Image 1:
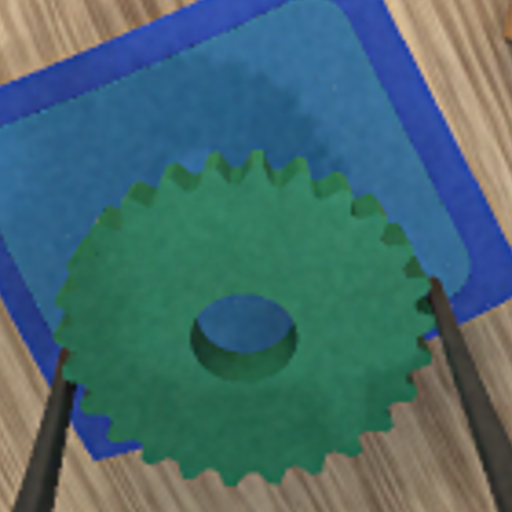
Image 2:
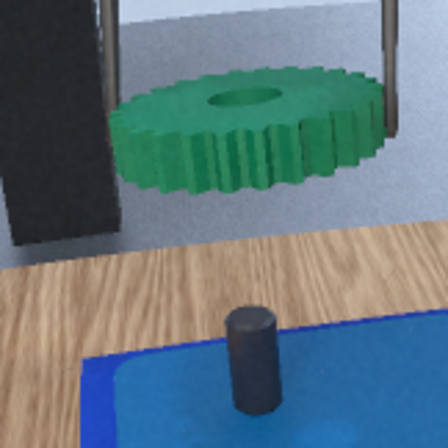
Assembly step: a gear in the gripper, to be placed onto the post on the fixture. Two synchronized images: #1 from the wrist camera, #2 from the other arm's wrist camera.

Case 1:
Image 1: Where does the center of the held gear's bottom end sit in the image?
(245, 311)

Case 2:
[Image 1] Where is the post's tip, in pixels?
(282, 261)

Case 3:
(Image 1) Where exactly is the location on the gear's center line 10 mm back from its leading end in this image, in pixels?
(244, 334)

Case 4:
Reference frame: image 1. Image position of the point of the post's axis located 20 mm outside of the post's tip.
(281, 292)

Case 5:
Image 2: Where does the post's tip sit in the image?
(249, 314)

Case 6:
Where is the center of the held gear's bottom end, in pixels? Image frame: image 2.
(250, 149)

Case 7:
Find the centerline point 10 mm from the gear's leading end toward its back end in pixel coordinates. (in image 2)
(245, 106)

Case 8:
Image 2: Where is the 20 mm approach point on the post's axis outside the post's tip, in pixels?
(242, 238)

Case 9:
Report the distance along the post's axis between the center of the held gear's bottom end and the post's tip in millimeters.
44.0 mm

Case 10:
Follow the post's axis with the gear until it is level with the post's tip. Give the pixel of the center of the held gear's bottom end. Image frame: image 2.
(264, 325)

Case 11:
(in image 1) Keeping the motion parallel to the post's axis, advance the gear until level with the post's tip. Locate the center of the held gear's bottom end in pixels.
(257, 239)

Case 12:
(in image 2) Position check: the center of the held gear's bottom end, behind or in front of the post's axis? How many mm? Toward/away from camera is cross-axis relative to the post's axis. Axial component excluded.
6.8 mm in front

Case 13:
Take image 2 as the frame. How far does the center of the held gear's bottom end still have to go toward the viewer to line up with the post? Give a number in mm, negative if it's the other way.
-6.8

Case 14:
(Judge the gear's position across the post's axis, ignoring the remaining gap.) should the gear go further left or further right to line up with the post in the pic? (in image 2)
further left

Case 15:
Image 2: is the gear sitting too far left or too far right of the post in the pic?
too far right

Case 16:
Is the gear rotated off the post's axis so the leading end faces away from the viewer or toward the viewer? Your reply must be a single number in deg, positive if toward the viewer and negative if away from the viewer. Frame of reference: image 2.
+2

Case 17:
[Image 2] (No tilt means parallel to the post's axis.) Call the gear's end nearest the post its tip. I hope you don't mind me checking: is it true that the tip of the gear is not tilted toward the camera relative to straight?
No

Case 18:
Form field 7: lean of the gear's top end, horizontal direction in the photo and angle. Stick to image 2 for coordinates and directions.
Left, 2°

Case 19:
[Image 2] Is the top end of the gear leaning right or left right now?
Left
